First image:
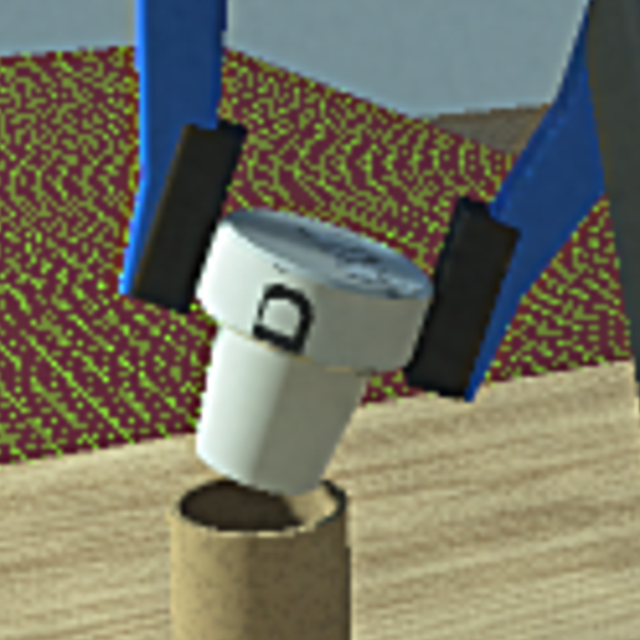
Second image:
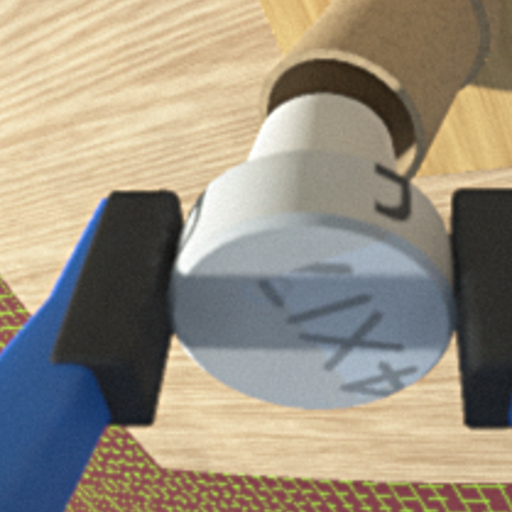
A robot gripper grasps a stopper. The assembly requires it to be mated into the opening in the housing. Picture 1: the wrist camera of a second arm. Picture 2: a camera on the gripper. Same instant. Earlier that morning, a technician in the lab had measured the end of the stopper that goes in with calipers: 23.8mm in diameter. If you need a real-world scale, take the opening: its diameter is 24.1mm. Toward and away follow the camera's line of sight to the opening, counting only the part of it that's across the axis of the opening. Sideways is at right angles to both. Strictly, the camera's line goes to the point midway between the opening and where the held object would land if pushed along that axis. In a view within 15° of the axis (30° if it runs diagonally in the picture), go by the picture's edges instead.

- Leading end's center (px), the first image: (257, 464)
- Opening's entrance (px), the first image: (258, 502)
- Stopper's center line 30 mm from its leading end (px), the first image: (319, 277)
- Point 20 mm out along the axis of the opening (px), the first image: (255, 372)
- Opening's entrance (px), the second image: (339, 128)
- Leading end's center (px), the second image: (324, 150)
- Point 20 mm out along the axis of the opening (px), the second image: (285, 209)
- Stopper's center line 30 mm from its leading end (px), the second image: (312, 300)
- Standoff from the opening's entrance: 5.9 mm
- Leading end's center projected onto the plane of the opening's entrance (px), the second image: (339, 128)
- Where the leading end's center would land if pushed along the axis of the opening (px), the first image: (258, 502)
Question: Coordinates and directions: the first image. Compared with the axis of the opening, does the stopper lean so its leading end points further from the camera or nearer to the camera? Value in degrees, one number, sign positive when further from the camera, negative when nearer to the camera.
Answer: 1.2
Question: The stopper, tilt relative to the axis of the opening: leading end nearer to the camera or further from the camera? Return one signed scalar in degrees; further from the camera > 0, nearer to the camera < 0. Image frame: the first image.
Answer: 1.2
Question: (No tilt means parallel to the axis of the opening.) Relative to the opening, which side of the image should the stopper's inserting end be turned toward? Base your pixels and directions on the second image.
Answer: Right
